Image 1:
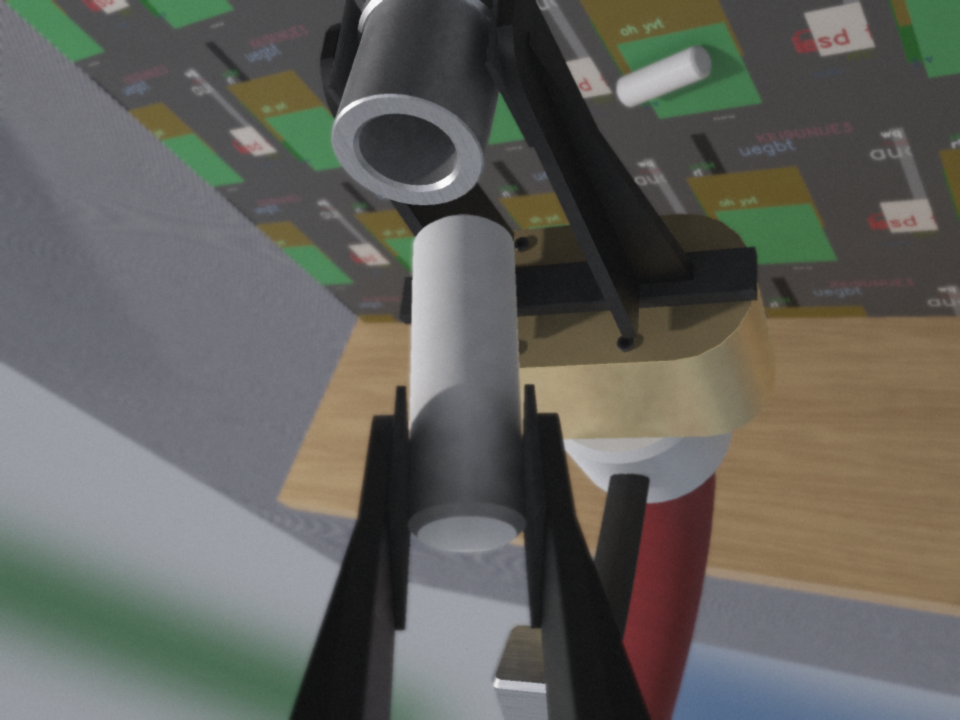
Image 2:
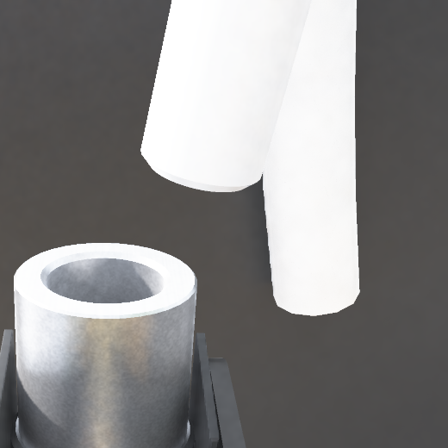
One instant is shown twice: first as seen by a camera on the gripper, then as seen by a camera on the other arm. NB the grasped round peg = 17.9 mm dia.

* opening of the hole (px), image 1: [407, 154]
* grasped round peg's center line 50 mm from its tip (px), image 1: [466, 501]
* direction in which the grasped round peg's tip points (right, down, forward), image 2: [-0.18, 0.85, 0.49]
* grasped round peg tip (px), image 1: [463, 241]

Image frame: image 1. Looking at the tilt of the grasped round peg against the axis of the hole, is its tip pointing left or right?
left

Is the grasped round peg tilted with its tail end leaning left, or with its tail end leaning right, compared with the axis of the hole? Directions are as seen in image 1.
right
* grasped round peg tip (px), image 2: [198, 171]

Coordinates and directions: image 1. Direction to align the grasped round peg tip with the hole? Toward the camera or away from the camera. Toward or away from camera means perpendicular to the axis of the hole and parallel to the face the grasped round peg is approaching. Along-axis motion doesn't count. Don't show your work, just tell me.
away

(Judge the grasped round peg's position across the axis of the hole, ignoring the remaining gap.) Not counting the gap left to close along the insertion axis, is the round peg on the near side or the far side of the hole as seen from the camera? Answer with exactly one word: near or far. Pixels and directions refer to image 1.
near
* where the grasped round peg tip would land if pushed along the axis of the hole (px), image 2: [190, 289]
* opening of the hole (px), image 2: [105, 275]

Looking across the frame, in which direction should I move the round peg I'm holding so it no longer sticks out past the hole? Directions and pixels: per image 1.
To the left.

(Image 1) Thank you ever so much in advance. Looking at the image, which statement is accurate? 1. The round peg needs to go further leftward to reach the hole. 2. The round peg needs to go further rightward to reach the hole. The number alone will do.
1
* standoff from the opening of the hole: 18.9 mm
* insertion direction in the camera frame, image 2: [-0.02, 0.90, 0.44]
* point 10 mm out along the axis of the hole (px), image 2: [106, 216]
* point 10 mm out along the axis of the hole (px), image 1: [396, 194]
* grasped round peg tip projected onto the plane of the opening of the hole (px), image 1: [480, 163]
